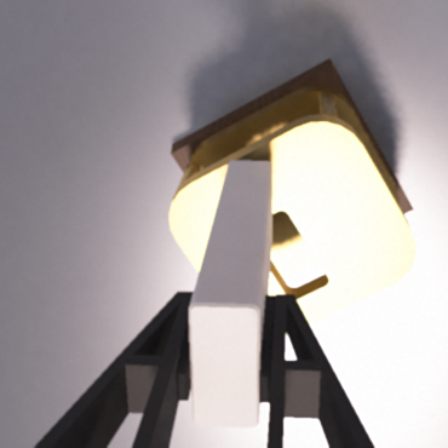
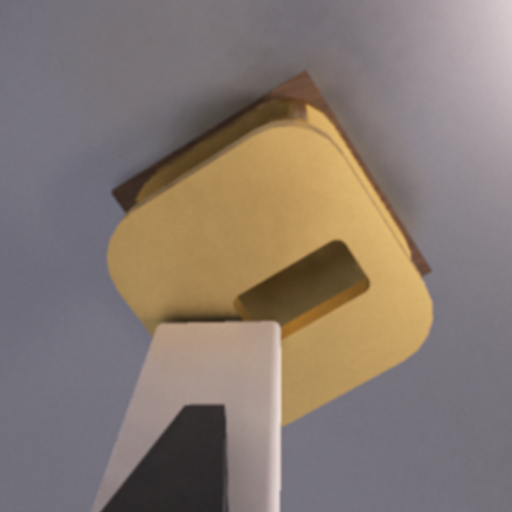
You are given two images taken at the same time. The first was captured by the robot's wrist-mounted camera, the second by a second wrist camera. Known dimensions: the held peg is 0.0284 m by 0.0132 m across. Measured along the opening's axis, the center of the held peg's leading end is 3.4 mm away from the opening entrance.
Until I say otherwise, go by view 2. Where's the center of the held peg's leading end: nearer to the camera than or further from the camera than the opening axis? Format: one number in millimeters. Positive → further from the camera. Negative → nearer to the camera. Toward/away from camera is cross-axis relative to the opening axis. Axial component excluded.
13.3
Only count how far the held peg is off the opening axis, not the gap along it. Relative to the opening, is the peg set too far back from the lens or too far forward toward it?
Too far back from the lens, 13.3 mm.
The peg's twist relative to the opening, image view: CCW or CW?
CW
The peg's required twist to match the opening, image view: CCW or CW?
CCW
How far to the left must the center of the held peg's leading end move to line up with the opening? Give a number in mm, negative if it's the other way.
-18.1
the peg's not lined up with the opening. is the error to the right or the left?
to the left
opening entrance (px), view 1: [287, 256]
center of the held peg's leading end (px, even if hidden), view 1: [250, 204]
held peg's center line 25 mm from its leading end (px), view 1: [243, 250]
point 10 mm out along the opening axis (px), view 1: [287, 275]
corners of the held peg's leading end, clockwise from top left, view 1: [229, 161], [271, 162], [270, 245], [230, 244]
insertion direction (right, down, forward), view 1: [0.03, -0.28, 0.96]
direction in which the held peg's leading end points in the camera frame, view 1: [0.03, -0.28, 0.96]
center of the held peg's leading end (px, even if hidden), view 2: [219, 347]
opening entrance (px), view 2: [301, 294]
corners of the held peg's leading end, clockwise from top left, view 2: [158, 324], [277, 322], [278, 369], [162, 371]
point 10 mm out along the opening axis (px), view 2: [302, 313]
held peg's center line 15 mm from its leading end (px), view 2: [213, 381]
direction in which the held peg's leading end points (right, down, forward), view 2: [0.03, -0.28, 0.96]
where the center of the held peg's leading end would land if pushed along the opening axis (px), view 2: [220, 340]
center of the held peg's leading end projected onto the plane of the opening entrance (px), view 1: [251, 198]
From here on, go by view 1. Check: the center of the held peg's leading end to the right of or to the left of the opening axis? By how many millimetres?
12.6 mm left
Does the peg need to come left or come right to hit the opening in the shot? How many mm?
Right, 12.6 mm
